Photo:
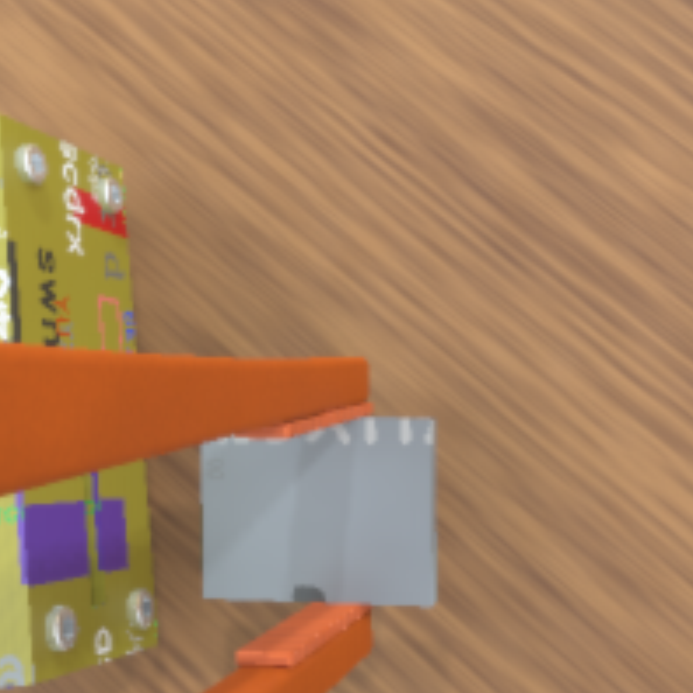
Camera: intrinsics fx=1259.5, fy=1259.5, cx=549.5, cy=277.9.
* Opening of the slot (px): (92, 506)
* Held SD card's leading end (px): (204, 506)
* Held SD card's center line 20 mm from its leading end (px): (346, 509)
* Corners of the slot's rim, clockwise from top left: (78, 408), (92, 409), (106, 604), (91, 607)
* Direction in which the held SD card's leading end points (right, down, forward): [-0.98, 0.02, 0.19]
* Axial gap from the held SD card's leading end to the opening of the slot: 12.8 mm
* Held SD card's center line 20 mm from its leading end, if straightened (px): (346, 488)
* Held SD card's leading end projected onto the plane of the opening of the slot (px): (115, 518)
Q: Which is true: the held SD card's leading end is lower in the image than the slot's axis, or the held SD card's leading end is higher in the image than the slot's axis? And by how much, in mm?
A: 2.0 mm lower
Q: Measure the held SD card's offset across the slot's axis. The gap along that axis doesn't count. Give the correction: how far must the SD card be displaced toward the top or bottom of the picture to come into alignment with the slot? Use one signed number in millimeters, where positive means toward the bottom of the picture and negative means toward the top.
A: -2.0 mm
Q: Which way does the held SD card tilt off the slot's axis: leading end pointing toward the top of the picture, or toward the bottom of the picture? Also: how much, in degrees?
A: 8° up
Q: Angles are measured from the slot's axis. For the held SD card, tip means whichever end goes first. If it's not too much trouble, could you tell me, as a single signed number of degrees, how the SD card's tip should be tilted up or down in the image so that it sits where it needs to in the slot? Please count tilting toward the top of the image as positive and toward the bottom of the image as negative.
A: -8°
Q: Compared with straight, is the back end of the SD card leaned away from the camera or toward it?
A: Toward the camera
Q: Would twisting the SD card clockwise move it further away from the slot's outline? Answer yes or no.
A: No
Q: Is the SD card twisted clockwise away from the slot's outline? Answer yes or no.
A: No
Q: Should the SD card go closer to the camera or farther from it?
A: Closer
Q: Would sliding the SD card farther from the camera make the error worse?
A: Yes
